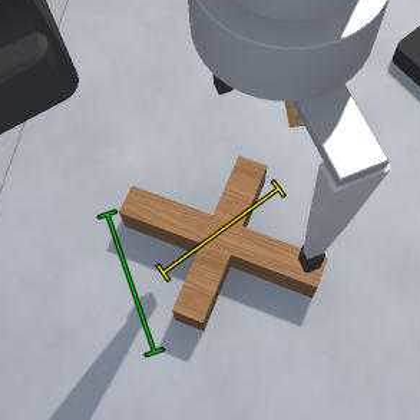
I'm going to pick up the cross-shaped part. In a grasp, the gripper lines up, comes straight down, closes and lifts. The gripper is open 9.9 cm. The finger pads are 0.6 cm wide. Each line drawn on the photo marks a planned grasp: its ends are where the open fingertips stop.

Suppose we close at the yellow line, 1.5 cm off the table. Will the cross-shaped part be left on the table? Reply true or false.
false
